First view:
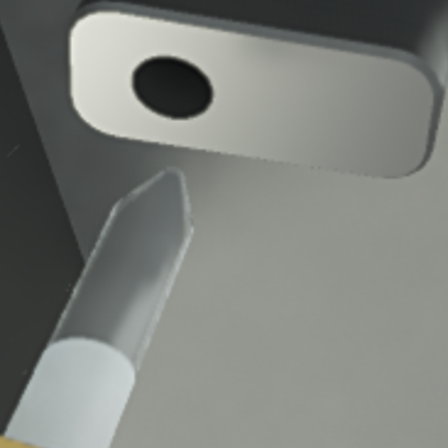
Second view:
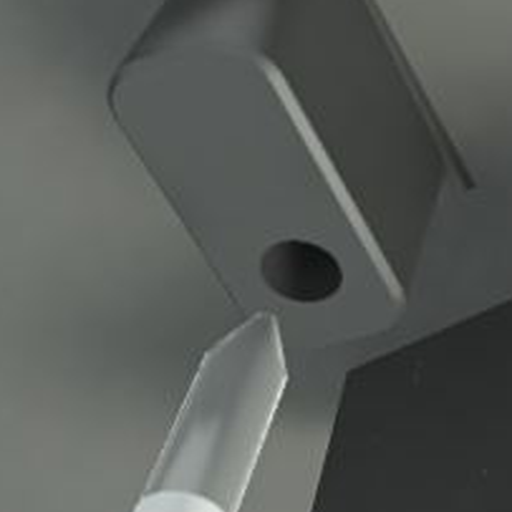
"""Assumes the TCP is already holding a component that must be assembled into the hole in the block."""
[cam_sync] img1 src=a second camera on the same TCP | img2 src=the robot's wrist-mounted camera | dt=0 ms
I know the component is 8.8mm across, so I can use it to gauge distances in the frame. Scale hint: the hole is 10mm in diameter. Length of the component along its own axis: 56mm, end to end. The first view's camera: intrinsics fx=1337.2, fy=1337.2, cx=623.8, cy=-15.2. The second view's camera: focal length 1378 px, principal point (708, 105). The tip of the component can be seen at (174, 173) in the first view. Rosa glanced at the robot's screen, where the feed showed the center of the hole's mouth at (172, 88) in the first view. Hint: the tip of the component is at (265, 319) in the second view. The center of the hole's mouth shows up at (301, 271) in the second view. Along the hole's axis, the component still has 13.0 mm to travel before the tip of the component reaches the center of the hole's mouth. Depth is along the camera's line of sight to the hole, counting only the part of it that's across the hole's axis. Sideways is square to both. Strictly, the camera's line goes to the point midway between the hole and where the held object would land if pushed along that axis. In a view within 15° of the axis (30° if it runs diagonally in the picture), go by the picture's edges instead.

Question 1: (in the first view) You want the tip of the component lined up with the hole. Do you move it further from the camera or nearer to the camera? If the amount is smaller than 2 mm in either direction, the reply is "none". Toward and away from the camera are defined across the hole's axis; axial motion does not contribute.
none

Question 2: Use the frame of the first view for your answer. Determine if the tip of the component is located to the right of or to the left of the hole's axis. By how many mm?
right, 4 mm

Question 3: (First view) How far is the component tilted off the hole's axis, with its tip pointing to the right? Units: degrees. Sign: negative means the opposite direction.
0

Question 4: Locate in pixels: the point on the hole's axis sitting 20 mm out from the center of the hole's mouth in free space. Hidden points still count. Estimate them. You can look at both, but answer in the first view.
(117, 202)

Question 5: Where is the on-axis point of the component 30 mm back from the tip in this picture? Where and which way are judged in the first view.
(81, 386)

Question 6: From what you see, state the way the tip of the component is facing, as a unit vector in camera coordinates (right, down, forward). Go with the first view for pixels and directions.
[0.02, -0.56, 0.83]

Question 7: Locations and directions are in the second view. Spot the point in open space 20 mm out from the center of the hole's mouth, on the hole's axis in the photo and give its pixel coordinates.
(253, 392)

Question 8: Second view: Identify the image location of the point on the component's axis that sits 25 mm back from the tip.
(192, 497)

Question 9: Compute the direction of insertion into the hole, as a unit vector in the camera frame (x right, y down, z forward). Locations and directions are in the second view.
[0.02, -0.56, 0.83]

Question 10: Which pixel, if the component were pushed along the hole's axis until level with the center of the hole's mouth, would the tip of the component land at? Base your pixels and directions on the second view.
(296, 245)

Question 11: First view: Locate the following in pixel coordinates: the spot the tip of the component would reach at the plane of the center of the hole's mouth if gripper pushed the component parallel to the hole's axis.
(205, 102)
